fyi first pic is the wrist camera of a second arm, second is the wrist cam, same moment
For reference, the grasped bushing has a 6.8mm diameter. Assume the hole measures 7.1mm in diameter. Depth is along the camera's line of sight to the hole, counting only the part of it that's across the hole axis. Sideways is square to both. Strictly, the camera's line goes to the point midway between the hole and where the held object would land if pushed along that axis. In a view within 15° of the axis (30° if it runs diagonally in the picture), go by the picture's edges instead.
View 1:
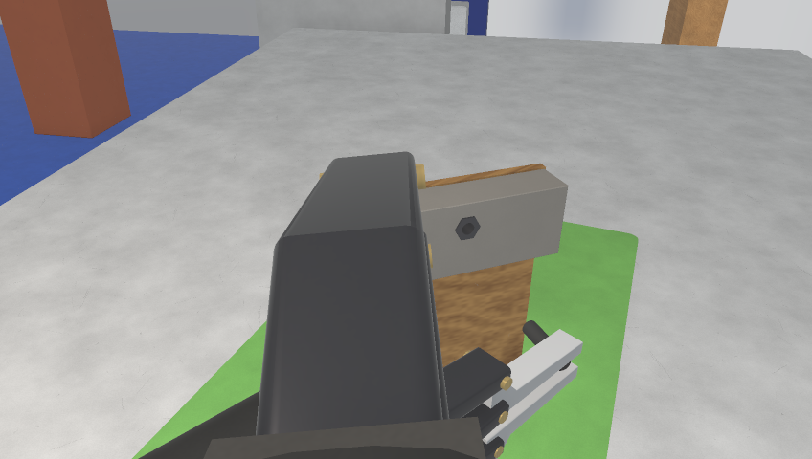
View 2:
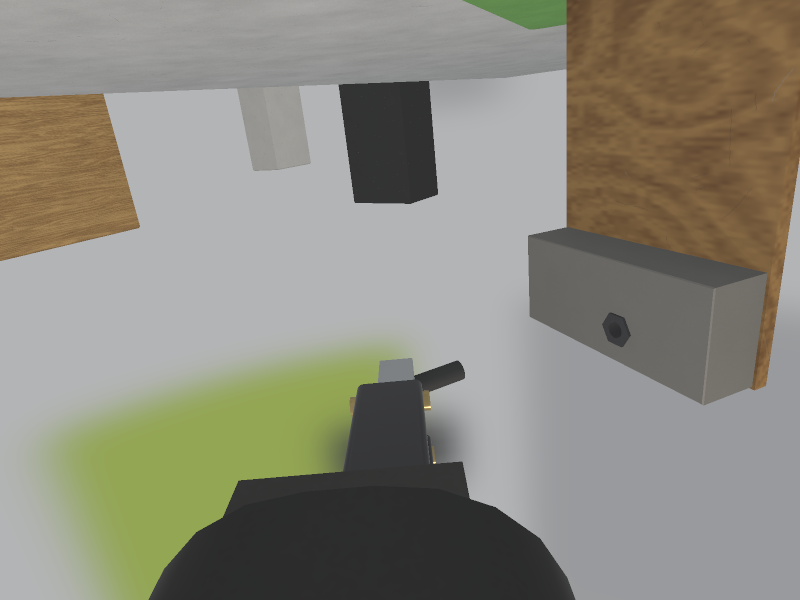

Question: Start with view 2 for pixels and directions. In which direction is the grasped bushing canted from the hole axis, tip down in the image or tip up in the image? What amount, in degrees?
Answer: 3 deg up
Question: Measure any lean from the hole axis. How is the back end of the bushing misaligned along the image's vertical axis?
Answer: Tilted down
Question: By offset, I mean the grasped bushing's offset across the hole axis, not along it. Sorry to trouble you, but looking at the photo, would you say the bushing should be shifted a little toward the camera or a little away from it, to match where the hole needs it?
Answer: away
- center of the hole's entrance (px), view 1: (468, 228)
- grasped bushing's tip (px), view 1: (529, 327)
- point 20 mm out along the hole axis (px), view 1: (486, 247)
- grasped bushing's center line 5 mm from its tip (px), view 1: (535, 333)
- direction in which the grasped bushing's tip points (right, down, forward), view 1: [-0.34, -0.41, 0.85]
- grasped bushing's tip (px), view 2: (460, 369)
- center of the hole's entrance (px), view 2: (614, 330)
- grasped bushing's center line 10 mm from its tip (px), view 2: (434, 379)
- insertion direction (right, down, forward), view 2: [0.92, -0.22, 0.32]
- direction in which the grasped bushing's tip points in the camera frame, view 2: [0.90, -0.27, 0.33]
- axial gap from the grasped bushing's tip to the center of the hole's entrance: 74.8 mm
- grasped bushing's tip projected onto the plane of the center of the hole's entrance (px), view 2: (630, 319)
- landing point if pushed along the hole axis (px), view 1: (453, 243)
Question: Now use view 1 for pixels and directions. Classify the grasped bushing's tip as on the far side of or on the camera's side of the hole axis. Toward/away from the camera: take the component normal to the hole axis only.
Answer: far side
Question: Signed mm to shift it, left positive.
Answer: -10.8 mm
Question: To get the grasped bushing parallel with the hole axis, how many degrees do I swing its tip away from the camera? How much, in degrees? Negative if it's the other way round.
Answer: -3
